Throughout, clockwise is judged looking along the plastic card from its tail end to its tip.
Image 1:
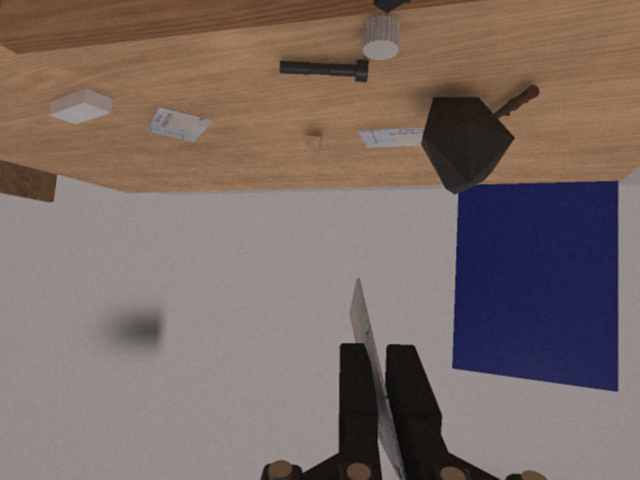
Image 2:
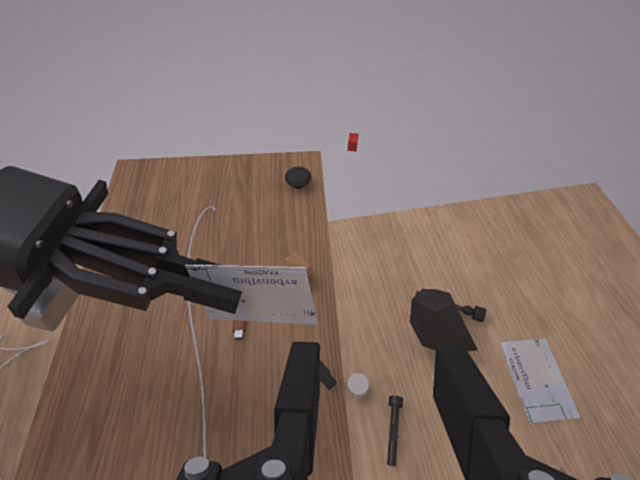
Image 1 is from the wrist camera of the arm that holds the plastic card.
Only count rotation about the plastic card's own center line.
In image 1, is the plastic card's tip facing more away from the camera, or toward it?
away

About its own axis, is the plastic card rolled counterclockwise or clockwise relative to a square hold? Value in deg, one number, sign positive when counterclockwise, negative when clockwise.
13

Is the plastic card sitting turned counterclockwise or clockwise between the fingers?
counterclockwise
